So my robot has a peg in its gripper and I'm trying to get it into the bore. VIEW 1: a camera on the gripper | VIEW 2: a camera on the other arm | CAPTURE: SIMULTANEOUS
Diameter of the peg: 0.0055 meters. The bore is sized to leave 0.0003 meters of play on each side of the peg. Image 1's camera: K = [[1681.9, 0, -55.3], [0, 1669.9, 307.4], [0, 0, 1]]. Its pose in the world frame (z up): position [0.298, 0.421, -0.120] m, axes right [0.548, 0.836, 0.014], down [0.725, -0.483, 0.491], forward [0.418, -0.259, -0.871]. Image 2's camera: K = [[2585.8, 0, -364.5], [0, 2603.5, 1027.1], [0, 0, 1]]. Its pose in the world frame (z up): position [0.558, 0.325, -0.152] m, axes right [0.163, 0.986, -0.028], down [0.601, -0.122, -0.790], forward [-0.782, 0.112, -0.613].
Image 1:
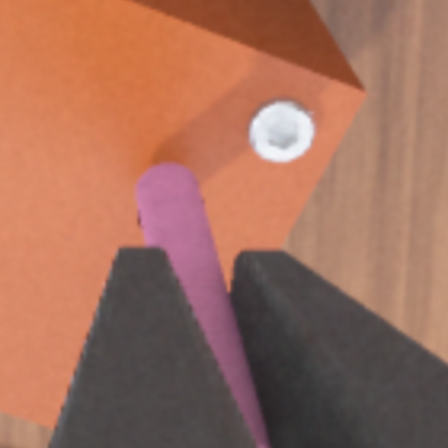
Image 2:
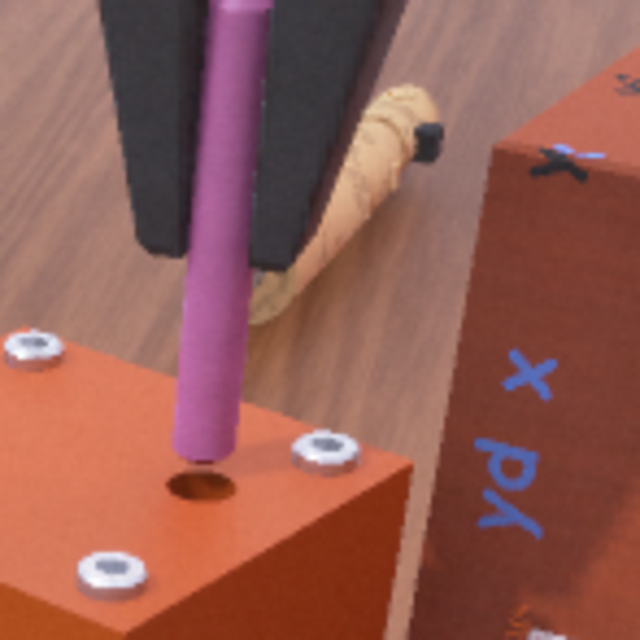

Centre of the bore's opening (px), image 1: (171, 212)
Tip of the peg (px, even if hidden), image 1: (166, 187)
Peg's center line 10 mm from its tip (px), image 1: (180, 247)
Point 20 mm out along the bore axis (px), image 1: (204, 325)
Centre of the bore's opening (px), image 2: (201, 486)
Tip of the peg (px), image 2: (203, 452)
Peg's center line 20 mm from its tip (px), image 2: (223, 231)
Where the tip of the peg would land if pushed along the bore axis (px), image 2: (201, 469)
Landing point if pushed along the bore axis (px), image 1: (163, 179)

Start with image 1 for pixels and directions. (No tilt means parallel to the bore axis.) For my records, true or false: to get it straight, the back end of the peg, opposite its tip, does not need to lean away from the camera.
True

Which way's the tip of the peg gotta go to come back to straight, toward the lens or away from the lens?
Away

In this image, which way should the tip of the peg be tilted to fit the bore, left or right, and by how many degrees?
Left, 2 degrees

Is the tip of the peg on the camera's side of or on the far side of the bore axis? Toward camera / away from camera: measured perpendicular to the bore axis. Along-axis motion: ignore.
Camera's side

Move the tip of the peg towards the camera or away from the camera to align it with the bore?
Away

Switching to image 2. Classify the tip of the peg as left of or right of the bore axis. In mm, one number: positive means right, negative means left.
-0.2
